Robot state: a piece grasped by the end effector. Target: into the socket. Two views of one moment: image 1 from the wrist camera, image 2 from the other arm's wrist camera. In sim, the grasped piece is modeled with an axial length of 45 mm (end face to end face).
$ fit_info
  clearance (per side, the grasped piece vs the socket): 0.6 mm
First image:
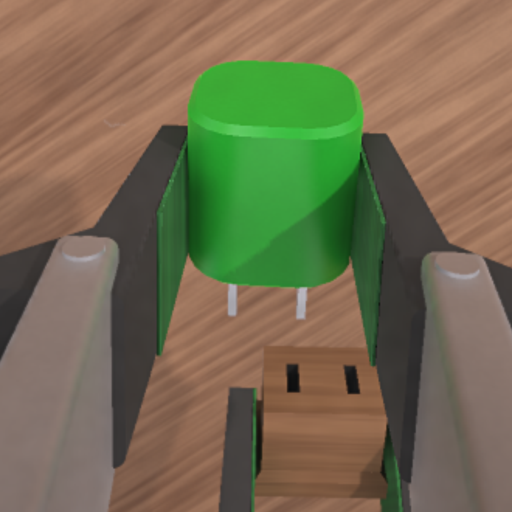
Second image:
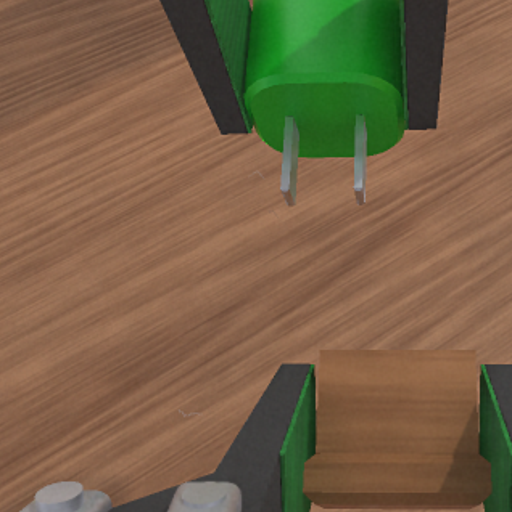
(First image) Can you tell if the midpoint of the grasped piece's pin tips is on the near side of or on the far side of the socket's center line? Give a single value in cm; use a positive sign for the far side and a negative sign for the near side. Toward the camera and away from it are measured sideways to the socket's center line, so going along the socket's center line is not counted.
-1.03
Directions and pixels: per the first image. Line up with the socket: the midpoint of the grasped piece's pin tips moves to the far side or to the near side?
far side
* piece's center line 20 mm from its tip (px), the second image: x=327, y=102
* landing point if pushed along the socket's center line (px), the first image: x=261, y=413
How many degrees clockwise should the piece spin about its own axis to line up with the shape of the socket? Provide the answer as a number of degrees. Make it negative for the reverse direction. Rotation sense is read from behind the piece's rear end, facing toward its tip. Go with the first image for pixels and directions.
-2
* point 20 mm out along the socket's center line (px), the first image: x=328, y=304
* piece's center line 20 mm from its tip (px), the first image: x=270, y=217
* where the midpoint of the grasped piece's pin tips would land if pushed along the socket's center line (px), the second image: x=317, y=349
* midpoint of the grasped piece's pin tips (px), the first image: x=266, y=306
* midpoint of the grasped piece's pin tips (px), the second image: x=323, y=198
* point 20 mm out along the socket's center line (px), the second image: x=397, y=256
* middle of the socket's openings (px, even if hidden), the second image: x=397, y=362
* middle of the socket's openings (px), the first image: x=322, y=378
